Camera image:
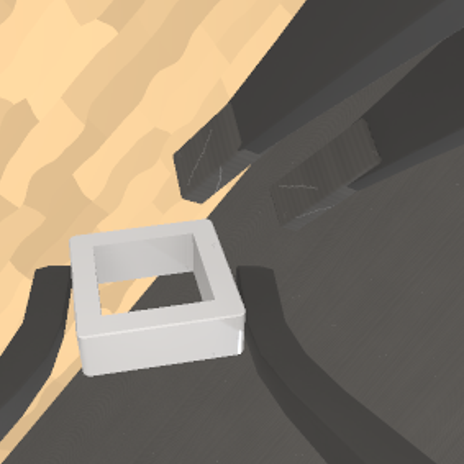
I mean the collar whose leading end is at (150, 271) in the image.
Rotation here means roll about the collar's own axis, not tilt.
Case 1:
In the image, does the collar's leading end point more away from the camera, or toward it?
toward

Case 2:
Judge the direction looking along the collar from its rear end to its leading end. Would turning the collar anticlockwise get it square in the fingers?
yes
